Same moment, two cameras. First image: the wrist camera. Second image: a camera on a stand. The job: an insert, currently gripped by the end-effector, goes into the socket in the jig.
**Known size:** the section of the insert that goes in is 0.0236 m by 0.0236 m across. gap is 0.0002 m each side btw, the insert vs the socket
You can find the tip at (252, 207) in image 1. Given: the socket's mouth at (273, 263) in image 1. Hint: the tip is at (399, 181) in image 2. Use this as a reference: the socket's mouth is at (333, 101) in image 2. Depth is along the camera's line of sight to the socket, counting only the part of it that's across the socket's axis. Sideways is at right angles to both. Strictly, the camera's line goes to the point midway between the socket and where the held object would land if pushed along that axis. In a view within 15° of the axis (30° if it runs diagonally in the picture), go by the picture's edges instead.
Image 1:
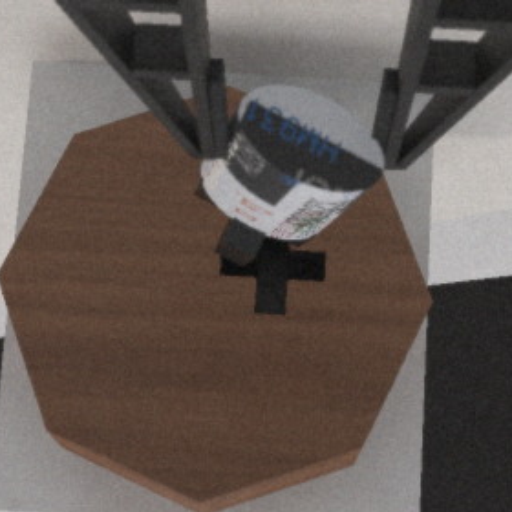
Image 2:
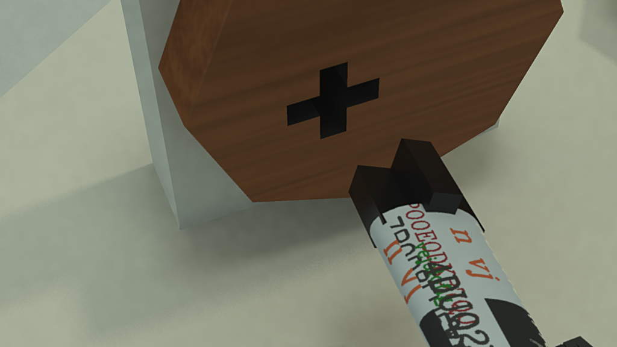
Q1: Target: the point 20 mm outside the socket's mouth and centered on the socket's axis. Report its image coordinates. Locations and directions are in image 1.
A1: (274, 230)
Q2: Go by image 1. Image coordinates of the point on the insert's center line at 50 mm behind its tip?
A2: (288, 166)
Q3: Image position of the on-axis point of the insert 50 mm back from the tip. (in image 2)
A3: (479, 330)
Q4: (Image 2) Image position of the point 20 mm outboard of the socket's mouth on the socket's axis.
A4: (367, 160)
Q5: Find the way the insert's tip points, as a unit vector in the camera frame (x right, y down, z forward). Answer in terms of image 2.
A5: [-0.24, -0.56, 0.80]
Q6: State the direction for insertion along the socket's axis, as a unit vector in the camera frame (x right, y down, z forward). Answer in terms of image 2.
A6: [-0.38, -0.71, 0.60]
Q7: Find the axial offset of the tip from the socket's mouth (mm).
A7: 27 mm
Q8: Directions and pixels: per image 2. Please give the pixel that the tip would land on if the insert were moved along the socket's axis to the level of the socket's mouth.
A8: (351, 102)
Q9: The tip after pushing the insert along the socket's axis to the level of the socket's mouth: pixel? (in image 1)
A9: (252, 253)
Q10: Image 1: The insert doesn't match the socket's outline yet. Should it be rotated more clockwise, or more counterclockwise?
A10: It should be rotated more counterclockwise.
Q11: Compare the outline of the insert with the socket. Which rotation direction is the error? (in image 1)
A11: Clockwise
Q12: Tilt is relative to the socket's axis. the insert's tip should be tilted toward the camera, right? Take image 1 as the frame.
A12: yes
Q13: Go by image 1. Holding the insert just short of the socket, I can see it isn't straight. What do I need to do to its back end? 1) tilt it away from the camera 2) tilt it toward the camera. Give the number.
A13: 1
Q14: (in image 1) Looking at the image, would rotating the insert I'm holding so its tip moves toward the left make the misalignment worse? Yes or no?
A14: Yes
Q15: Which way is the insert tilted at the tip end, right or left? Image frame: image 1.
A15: Left
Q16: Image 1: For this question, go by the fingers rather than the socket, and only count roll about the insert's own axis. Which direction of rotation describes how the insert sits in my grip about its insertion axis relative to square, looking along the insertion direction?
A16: Clockwise
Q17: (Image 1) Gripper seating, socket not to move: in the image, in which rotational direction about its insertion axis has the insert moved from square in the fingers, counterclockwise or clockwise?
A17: Clockwise
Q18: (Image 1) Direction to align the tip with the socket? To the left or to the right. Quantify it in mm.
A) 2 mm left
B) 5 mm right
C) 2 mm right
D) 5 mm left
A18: B
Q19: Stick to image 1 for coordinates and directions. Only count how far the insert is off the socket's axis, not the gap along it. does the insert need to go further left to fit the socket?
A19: no
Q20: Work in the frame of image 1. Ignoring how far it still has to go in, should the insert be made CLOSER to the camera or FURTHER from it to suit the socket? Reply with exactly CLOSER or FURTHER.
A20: CLOSER
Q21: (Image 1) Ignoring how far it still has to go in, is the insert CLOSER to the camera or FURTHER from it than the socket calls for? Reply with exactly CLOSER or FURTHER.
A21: FURTHER
